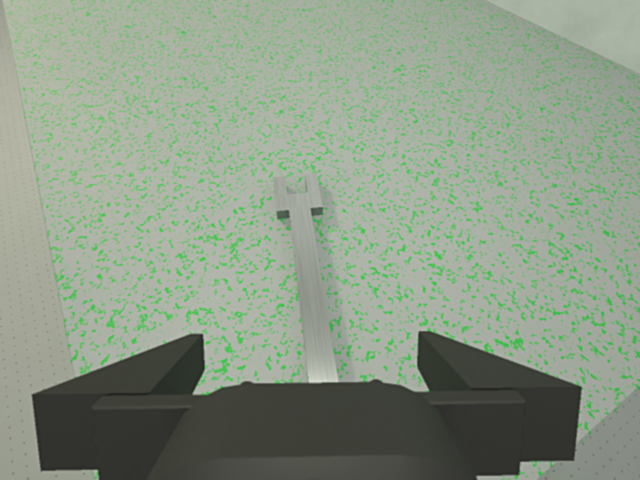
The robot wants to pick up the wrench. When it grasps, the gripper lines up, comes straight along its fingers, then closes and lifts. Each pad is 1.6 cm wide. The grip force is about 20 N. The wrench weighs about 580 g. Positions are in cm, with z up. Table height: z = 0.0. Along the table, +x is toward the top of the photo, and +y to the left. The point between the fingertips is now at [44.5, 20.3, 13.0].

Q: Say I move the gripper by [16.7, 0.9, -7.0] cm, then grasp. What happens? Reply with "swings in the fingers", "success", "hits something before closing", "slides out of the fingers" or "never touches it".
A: never touches it

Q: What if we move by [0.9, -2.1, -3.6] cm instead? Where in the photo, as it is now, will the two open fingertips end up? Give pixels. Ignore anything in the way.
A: [264, 359] and [438, 357]

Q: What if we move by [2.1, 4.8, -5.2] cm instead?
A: [149, 347] and [307, 345]

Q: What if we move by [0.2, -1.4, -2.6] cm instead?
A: [247, 367] and [433, 365]

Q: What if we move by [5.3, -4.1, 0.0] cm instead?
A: [305, 249] and [480, 248]

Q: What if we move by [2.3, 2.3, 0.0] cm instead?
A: [163, 300] and [359, 299]

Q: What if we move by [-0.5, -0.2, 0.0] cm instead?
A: [206, 363] and [424, 360]

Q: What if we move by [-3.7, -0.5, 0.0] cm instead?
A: [199, 451] and [448, 447]

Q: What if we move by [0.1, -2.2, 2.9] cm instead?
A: [248, 318] and [495, 316]
